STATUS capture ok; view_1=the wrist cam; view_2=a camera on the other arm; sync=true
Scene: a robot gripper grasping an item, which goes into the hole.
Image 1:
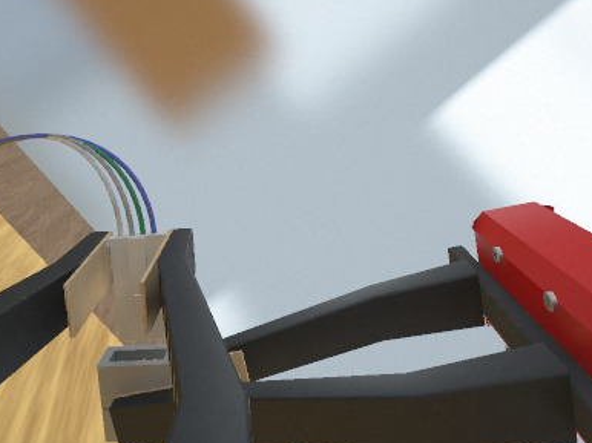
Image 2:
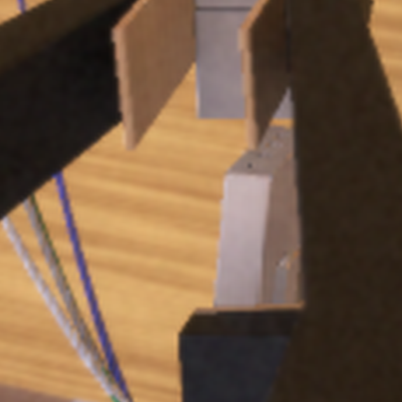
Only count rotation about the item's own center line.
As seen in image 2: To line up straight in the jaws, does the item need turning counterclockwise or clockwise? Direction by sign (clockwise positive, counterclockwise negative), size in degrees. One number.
-5.2

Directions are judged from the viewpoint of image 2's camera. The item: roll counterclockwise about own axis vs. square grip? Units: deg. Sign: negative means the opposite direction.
-5.2

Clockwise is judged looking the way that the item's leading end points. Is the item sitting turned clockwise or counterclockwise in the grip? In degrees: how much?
Counterclockwise, 5.2°
